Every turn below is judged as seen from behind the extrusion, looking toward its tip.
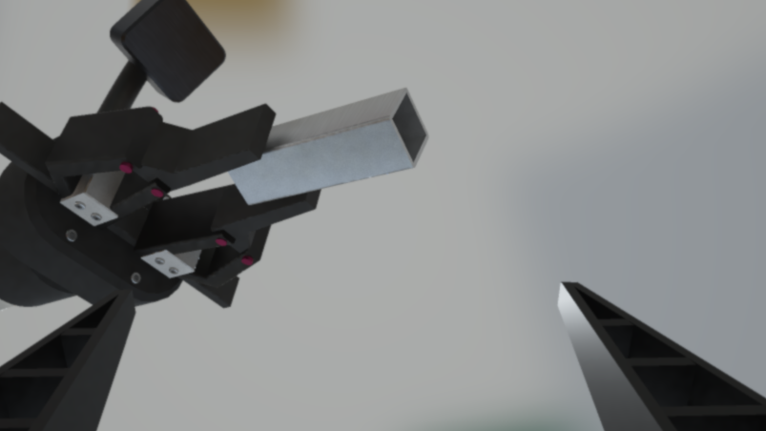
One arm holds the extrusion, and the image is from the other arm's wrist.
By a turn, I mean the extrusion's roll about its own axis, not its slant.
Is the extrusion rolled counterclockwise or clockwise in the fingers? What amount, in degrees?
17 degrees counterclockwise
